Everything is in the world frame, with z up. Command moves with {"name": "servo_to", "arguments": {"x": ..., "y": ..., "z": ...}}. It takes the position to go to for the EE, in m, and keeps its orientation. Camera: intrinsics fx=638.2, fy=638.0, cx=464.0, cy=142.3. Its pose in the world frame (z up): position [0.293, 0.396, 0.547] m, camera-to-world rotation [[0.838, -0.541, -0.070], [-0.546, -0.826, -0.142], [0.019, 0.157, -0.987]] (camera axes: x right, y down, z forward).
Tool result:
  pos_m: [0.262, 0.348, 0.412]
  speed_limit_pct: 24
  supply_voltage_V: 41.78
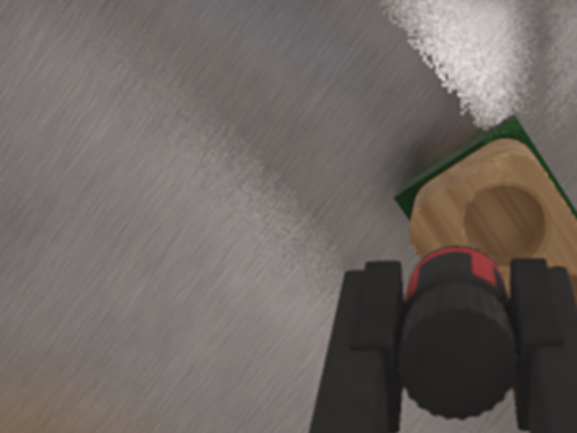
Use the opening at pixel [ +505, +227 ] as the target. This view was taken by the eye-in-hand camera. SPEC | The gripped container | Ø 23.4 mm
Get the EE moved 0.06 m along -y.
{"name": "servo_to", "arguments": {"x": 0.262, "y": 0.288, "z": 0.412}}
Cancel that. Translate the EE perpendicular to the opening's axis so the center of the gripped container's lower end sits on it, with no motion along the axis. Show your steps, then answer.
Now at [0.262, 0.348, 0.412]
Move by [0.014, -0.006, 0.000]
x: 0.262 + 0.014 = 0.276
y: 0.348 - 0.006 = 0.342
z: 0.412 + 0.000 = 0.412
Answer: {"name": "servo_to", "arguments": {"x": 0.276, "y": 0.342, "z": 0.412}}
